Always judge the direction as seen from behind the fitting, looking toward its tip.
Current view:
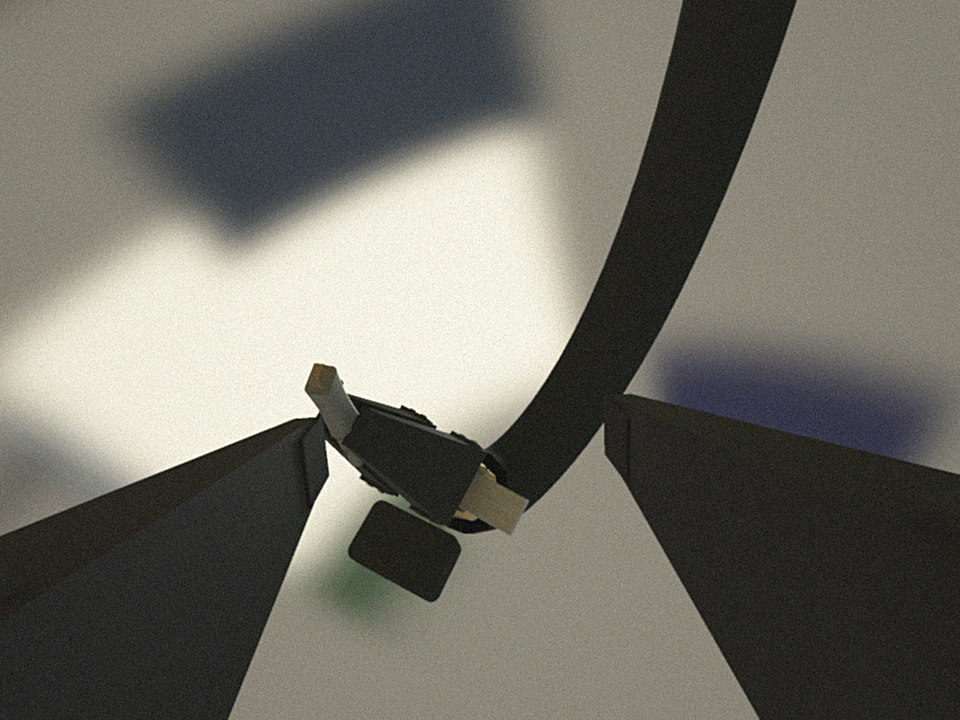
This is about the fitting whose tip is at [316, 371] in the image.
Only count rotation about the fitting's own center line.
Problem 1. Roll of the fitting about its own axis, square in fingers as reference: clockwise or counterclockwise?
Clockwise
